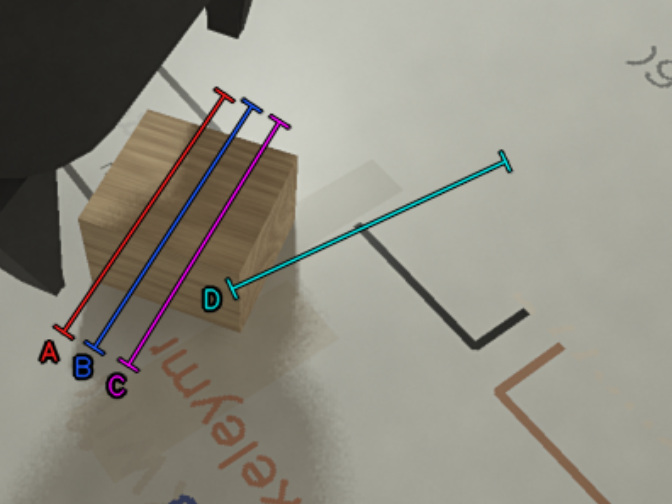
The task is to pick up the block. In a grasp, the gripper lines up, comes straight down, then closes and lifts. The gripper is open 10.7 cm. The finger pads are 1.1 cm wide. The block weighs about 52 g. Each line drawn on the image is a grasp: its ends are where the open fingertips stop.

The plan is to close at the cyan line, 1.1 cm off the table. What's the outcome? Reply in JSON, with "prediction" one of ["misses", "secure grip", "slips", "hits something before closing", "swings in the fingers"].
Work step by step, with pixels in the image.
Open fingertips: [232, 288] and [505, 161]
Way in: a finger hits the block at [219, 235].
Answer: {"prediction": "hits something before closing"}
